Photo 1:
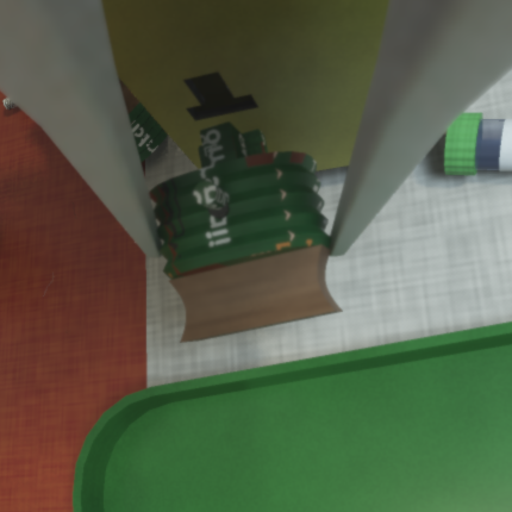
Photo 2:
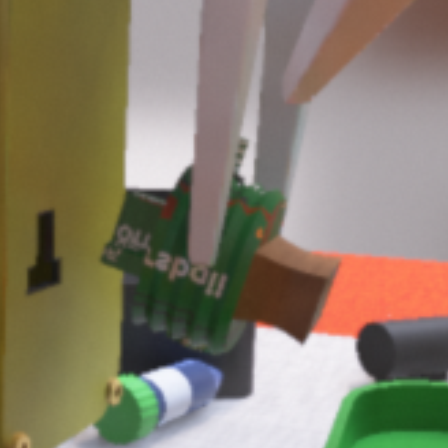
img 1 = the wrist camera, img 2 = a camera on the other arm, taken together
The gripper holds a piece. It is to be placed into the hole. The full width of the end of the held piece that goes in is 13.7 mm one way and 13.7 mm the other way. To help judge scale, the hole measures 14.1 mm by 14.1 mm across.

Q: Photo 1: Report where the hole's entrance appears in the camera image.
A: [214, 95]
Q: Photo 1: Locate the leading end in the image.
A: [224, 134]
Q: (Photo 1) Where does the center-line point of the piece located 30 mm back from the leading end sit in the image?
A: [252, 279]
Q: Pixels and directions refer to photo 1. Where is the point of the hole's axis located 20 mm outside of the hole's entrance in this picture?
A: [213, 179]
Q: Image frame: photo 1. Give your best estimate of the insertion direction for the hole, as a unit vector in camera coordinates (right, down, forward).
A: [0.01, -0.96, 0.27]
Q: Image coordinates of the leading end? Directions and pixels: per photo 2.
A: [119, 224]
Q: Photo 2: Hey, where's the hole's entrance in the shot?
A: [45, 250]
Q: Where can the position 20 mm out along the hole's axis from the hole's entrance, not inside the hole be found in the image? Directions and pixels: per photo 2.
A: [143, 259]
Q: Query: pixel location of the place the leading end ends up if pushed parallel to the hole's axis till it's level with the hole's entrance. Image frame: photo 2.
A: [56, 219]
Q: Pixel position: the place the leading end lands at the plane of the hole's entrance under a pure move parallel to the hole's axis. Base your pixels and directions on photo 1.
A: [224, 77]
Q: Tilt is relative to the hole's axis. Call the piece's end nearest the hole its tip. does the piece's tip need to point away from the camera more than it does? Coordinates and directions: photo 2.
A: yes
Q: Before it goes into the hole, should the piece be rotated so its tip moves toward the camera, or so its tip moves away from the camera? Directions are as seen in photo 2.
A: It should be rotated so its tip moves away from the camera.
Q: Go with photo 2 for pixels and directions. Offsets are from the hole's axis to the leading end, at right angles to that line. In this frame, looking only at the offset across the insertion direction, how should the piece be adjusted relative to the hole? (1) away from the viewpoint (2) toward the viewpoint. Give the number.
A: 2
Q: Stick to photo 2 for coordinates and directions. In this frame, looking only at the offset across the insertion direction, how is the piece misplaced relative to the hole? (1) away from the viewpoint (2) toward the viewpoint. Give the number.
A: 1
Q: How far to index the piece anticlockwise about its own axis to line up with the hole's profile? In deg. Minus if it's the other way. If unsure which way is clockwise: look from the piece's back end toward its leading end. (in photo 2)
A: 2.9
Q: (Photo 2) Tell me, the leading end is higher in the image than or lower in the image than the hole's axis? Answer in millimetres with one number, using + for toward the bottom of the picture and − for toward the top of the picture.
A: -6.1
